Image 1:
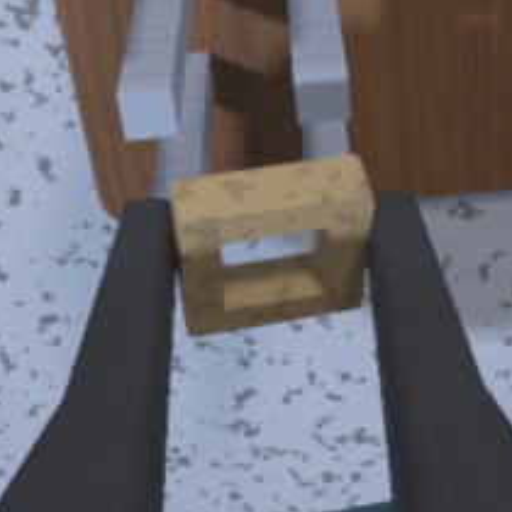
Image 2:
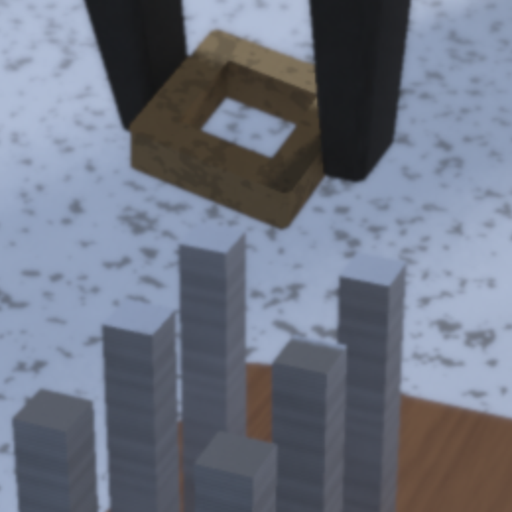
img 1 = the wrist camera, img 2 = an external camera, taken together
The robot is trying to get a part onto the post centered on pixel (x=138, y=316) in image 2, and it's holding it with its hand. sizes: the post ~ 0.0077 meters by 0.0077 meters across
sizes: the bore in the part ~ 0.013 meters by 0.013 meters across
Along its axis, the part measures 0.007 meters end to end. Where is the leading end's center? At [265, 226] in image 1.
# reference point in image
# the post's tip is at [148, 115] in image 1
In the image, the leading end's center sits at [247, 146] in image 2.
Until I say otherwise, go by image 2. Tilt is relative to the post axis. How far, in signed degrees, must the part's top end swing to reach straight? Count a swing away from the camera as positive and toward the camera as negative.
+19°
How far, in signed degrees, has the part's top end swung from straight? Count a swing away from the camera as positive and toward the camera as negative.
-19°
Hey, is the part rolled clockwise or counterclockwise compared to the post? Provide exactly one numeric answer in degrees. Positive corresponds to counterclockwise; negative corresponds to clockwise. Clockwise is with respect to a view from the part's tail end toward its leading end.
-5
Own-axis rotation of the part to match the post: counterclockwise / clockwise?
counterclockwise
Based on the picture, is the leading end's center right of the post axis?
yes
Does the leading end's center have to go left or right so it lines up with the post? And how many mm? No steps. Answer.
left, 15 mm
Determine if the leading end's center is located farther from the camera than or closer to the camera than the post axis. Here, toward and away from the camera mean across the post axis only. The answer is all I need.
closer
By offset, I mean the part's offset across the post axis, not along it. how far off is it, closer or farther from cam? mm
closer, 8 mm
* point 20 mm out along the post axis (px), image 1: [136, 191]
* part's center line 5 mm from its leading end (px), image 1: [274, 258]
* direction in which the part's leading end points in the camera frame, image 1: [-0.24, -0.73, 0.64]
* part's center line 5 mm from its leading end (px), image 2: [248, 117]
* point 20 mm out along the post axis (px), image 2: [134, 187]
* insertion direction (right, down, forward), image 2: [0.01, 0.88, 0.47]
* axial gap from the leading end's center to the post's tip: 30 mm
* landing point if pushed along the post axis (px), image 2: [247, 343]
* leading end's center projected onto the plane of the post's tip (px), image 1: [263, 109]
